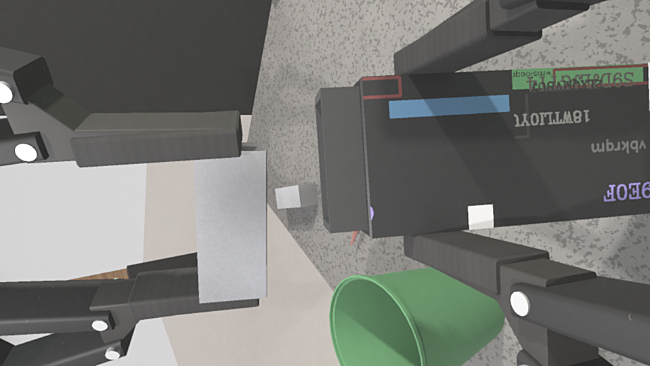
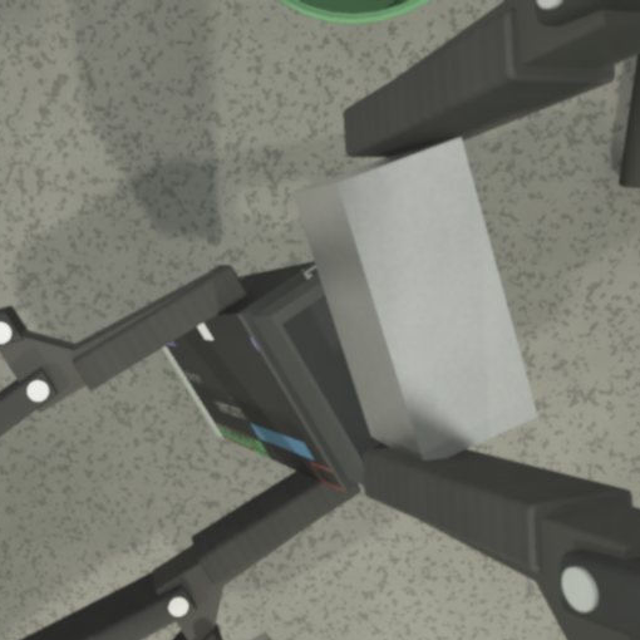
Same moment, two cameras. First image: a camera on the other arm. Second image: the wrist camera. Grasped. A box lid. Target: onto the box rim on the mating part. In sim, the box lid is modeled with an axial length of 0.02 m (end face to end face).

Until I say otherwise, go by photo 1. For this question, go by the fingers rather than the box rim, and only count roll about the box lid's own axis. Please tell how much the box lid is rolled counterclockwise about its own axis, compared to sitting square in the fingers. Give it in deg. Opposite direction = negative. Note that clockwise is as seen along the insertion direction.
18
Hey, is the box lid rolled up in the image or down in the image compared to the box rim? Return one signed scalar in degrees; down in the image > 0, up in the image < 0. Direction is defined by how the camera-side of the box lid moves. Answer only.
11
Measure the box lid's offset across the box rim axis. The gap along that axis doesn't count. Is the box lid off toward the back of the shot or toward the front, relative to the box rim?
Toward the back
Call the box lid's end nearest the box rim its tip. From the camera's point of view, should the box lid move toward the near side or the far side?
Toward the near side.
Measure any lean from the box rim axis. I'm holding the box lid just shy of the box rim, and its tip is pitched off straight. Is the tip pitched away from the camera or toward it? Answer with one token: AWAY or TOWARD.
AWAY
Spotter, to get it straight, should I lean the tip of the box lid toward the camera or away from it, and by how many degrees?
Toward the camera, 7°
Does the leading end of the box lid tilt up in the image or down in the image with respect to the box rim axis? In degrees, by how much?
3 deg down
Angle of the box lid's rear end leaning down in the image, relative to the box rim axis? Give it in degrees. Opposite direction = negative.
-3
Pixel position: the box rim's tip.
(321, 161)
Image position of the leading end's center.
(264, 217)
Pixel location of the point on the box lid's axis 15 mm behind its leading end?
(216, 219)
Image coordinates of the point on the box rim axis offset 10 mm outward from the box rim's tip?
(290, 164)
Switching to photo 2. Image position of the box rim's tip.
(356, 381)
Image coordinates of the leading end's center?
(384, 297)
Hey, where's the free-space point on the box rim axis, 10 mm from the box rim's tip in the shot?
(381, 385)
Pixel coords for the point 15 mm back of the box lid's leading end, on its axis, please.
(425, 303)
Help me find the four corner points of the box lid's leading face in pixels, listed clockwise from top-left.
(291, 192), (398, 153), (468, 392), (370, 435)
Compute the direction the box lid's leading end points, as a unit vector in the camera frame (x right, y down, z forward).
[-0.23, -0.13, 0.97]
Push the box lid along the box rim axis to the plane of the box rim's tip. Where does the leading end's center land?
(335, 301)
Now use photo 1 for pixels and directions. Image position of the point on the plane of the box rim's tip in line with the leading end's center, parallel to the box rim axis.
(323, 212)
